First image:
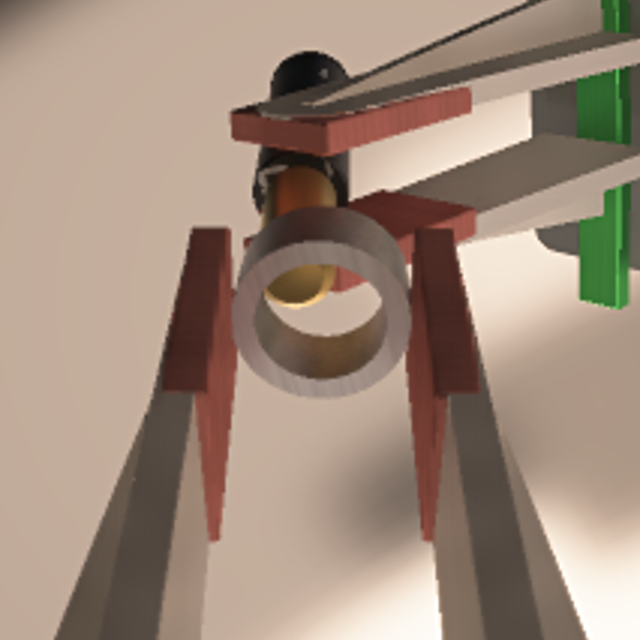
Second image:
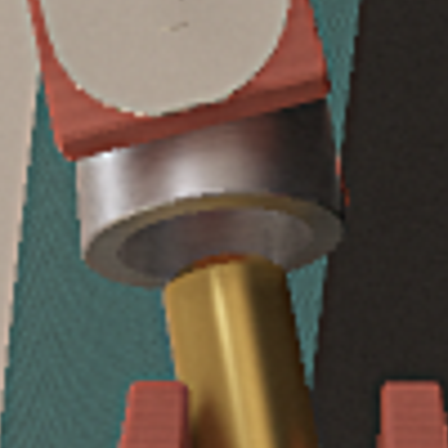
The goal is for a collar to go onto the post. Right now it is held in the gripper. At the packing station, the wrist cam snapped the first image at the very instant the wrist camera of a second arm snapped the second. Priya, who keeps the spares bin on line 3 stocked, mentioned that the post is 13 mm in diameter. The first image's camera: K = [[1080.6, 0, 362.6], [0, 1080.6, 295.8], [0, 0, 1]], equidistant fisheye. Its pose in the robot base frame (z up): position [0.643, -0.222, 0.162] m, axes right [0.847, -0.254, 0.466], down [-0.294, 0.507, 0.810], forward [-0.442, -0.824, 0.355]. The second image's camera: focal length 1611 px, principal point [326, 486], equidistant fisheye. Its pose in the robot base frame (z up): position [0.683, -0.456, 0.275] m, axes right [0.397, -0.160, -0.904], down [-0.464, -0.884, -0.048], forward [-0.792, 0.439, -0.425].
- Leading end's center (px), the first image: [324, 282]
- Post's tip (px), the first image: [293, 278]
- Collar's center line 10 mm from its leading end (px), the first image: [321, 313]
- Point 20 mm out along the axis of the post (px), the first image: [287, 350]
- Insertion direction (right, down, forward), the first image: [-0.01, -0.53, 0.85]
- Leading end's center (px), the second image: [214, 245]
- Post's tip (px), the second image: [222, 269]
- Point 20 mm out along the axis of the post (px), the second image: [192, 96]
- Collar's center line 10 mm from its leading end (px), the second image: [205, 155]
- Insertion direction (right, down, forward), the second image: [0.18, 0.97, -0.18]
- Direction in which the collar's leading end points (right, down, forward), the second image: [0.12, 0.97, -0.20]
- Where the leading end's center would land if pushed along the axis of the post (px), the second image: [216, 254]
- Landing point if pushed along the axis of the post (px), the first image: [324, 279]
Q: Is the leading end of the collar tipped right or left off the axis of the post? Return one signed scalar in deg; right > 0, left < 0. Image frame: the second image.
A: -3.4
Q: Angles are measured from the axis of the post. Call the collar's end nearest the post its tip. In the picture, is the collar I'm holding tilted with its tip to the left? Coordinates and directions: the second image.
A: Yes
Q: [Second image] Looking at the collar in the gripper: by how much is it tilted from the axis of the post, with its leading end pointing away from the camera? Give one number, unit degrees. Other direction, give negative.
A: -0.9
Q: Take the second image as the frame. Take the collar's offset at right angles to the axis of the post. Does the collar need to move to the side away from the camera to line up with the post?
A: Yes
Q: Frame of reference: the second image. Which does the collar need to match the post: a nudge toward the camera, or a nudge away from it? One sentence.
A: It needs a nudge away from the camera.
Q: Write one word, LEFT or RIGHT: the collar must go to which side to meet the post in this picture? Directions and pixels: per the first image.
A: LEFT
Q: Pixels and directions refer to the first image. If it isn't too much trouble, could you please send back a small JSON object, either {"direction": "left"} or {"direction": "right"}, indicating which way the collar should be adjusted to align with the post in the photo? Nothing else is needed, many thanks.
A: {"direction": "left"}
